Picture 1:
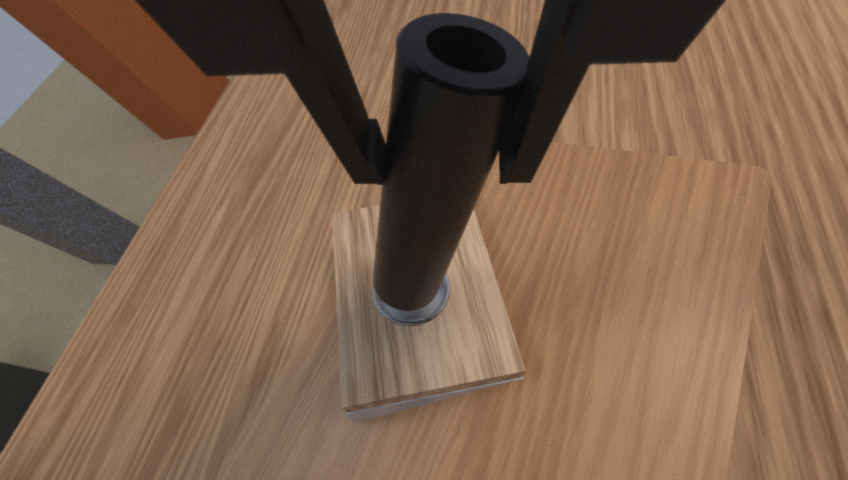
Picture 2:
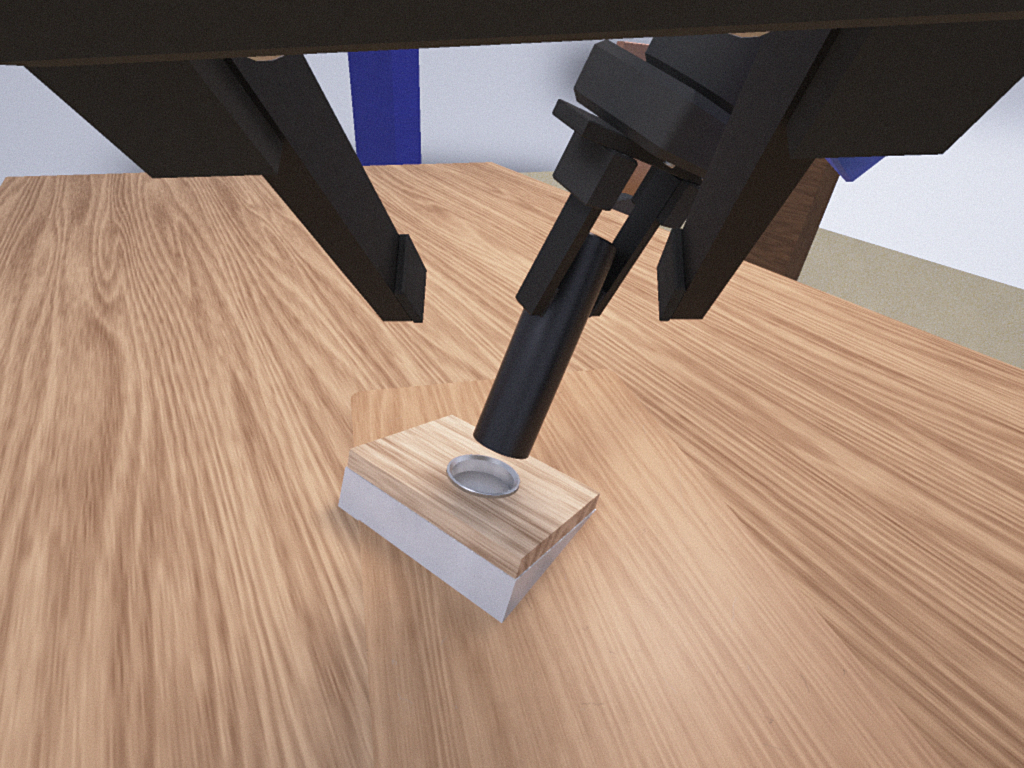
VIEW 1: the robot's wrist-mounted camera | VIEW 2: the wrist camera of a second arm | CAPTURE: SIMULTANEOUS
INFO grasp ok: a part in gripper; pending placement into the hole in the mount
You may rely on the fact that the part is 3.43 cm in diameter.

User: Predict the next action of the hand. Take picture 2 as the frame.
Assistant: Swing the part's rear end 8 deg to the left and 9 deg nearer to the camera, pivoting on its leading end. Move the part 5.6 mm to the left and 4.7 mm further from the camera. Then slide it straight in.
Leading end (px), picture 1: (406, 279)
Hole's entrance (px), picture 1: (411, 287)
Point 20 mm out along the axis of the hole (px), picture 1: (407, 269)
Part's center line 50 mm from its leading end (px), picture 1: (421, 221)
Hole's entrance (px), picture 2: (484, 473)
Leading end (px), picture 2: (500, 444)
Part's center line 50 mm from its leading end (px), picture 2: (534, 363)
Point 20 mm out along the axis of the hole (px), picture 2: (491, 443)
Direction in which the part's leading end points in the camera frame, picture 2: [-0.38, 0.91, 0.19]
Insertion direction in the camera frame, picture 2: [-0.23, 0.91, 0.36]
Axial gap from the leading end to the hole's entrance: 23.2 mm
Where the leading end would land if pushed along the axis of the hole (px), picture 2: (492, 479)
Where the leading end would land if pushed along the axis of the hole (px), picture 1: (410, 299)
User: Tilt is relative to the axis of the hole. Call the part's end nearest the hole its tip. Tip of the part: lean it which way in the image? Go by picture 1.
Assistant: Right
